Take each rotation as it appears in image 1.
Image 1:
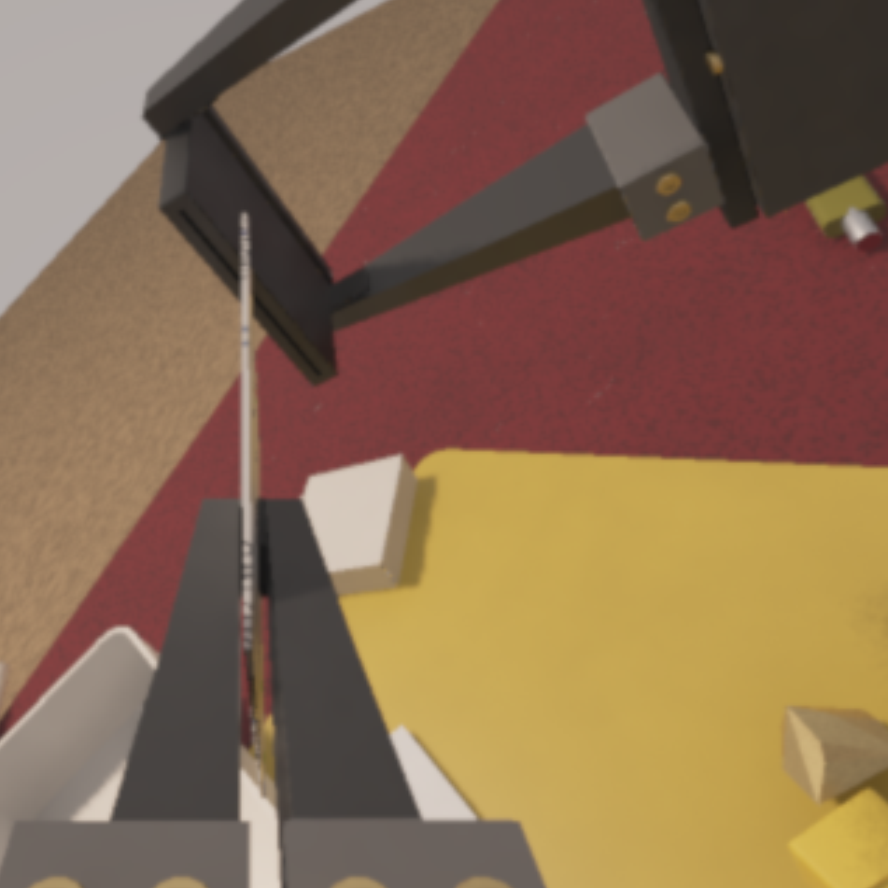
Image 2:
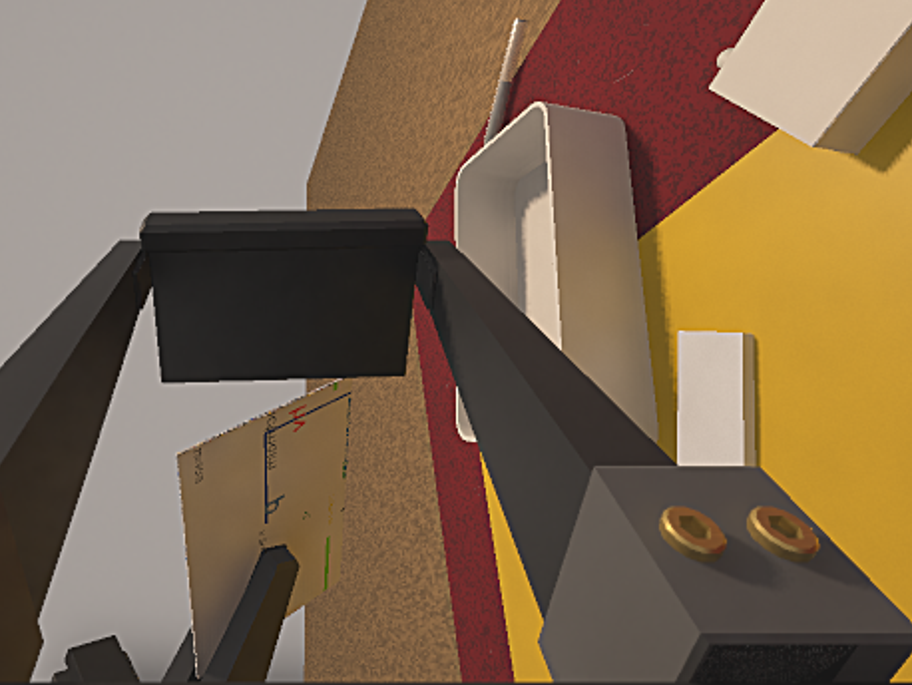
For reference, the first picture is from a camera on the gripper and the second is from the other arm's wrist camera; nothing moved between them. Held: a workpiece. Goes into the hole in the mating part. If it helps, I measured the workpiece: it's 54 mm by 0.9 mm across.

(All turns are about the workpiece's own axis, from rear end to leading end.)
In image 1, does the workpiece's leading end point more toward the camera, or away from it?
Away
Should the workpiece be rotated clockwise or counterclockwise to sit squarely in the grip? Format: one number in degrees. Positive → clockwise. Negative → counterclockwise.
3
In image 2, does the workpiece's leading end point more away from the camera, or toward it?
Toward
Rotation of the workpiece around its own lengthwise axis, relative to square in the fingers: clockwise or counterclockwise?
Counterclockwise
